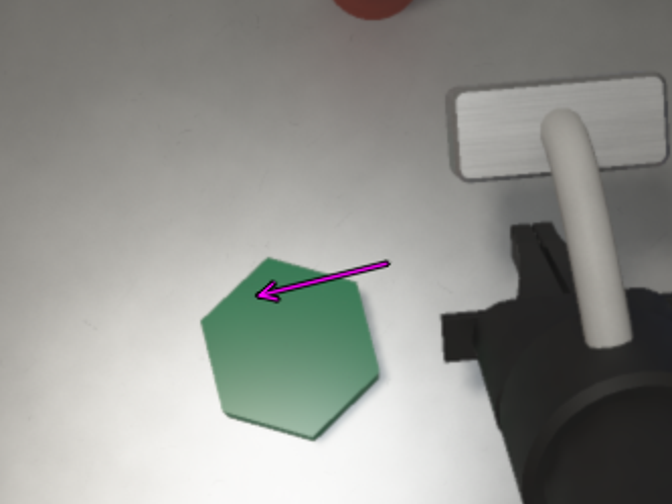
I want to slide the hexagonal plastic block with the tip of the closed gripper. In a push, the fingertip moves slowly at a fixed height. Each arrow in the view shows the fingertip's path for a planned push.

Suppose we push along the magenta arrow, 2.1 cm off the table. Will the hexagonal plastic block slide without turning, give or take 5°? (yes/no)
no
